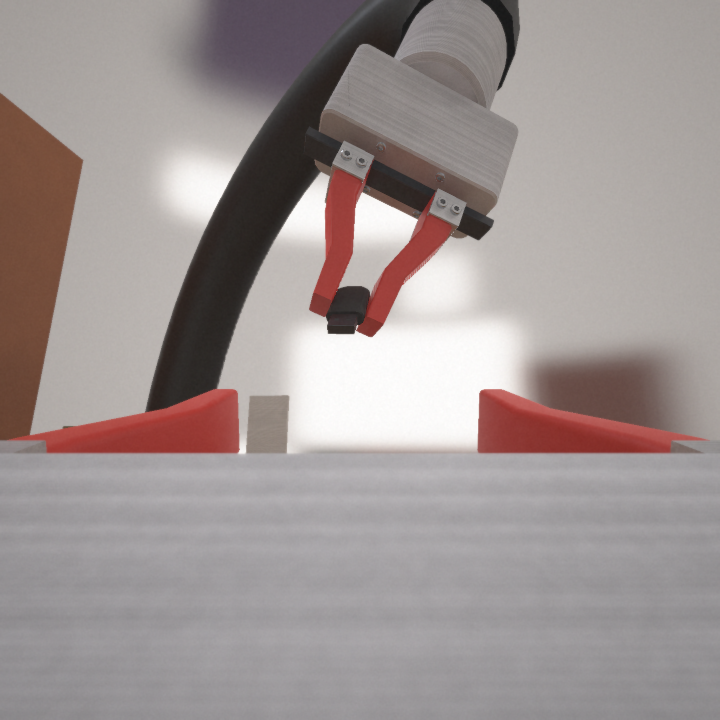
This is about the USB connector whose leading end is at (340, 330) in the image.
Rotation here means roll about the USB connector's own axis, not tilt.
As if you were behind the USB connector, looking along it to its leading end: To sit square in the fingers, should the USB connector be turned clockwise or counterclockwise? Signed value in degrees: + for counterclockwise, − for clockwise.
25
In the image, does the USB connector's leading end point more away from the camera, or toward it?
Toward
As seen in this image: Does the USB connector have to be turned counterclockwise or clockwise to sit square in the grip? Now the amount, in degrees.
25° clockwise
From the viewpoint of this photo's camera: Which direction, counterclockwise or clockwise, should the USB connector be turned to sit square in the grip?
Clockwise
